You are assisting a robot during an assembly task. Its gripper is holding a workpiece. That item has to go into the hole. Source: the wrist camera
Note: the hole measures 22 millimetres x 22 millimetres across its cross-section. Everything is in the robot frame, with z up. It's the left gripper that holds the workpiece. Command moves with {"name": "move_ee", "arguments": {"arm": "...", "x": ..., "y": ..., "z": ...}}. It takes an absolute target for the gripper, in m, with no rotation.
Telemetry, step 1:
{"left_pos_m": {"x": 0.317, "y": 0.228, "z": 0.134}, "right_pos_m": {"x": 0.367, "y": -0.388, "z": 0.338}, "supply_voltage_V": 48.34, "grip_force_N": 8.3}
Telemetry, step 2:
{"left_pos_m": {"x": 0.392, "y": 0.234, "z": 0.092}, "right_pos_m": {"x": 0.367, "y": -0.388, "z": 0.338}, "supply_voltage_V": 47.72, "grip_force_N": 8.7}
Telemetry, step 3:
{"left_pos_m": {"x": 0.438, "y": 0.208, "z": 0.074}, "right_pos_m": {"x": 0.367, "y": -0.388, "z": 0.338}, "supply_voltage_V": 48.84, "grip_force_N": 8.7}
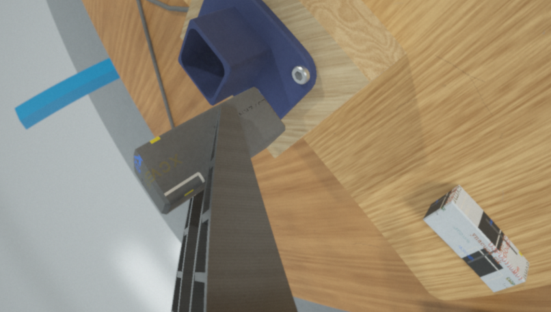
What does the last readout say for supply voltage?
48.84 V
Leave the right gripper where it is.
{"name": "move_ee", "arguments": {"arm": "right", "x": 0.367, "y": -0.388, "z": 0.338}}
